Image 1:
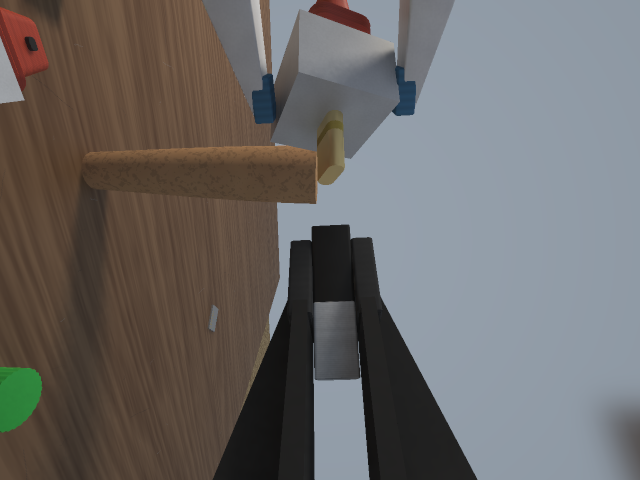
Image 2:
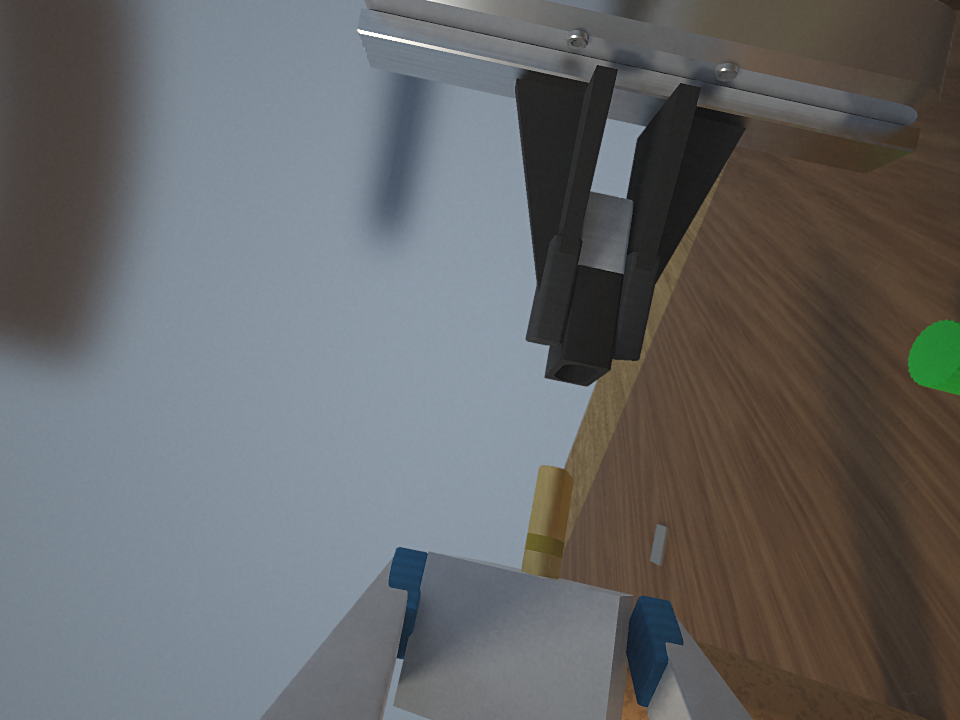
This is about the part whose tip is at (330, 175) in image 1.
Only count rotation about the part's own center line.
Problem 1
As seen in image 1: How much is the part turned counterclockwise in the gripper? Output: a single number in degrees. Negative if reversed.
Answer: -23.8

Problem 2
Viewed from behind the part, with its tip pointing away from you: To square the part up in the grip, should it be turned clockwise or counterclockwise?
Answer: clockwise
